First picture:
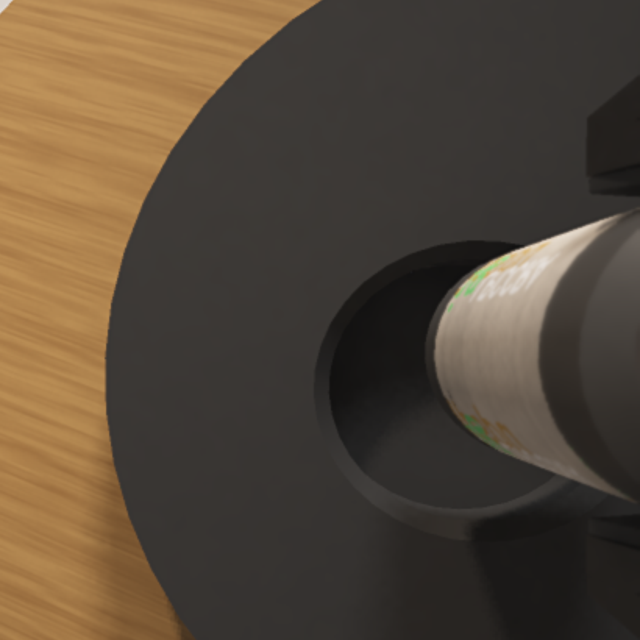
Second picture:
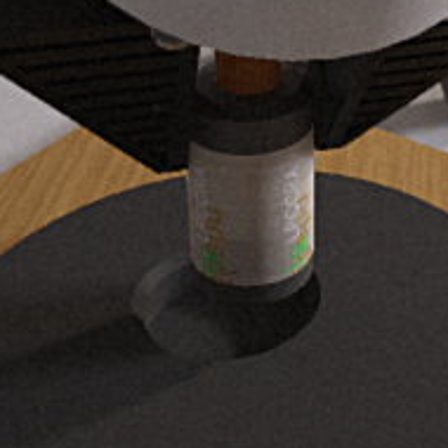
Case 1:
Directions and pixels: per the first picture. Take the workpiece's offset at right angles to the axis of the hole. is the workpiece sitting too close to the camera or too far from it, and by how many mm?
too far from the camera, 3 mm
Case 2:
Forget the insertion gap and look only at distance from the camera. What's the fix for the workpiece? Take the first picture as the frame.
Move it toward the camera.
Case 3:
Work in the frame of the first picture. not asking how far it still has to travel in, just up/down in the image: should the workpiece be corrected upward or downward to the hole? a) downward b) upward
a
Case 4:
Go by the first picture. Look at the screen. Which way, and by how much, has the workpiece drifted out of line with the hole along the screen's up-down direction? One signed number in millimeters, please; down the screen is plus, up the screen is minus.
-5 mm
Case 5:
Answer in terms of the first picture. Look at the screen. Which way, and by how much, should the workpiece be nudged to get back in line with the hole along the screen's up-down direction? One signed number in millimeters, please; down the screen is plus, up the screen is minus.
+5 mm
